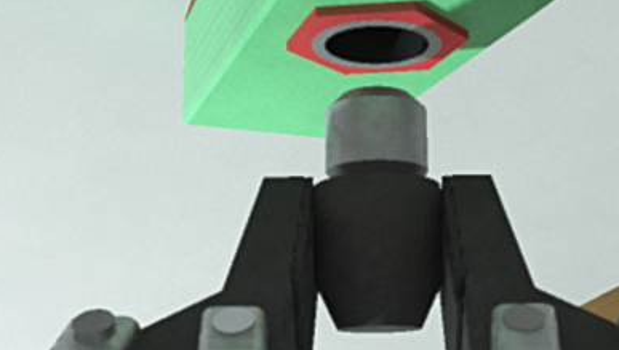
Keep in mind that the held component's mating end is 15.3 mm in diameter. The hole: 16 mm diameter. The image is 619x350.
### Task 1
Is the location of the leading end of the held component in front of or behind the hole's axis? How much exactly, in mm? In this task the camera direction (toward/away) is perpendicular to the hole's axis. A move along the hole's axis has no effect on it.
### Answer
behind, 1 mm
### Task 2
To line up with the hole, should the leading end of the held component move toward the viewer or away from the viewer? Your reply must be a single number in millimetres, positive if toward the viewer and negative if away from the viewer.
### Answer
1
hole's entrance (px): (376, 45)
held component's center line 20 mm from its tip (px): (377, 227)
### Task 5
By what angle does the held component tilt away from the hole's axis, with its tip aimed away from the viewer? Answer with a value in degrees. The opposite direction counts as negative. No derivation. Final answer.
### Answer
0.6
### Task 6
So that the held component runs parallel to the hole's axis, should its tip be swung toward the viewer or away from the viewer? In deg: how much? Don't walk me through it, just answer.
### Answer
toward, 0.6°
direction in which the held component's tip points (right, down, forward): [-0.02, -0.98, 0.21]
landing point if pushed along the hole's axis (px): (375, 47)
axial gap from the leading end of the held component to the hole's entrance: 8 mm
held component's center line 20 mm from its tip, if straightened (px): (377, 227)
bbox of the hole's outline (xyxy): [324, 25, 429, 64]
